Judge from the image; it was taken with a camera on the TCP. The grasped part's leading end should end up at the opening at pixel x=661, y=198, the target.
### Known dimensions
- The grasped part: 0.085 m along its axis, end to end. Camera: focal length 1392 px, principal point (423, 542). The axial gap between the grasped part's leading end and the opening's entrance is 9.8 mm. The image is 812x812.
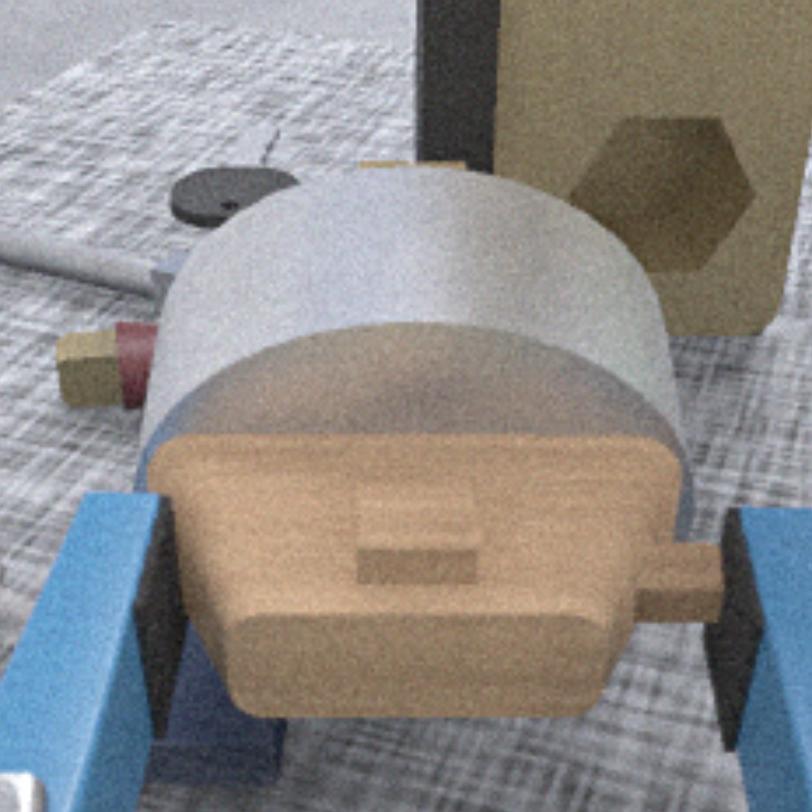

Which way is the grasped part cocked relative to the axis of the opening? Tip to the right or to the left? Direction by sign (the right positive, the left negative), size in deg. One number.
1
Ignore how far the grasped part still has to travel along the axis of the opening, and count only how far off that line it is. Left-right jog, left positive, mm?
-34 mm
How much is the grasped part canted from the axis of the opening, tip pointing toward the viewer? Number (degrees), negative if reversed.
0
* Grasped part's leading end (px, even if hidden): (410, 239)
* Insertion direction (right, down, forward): [-0.03, -0.59, 0.81]
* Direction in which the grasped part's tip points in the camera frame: [-0.01, -0.59, 0.80]
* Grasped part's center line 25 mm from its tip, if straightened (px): (415, 326)
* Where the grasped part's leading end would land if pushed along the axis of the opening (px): (409, 210)
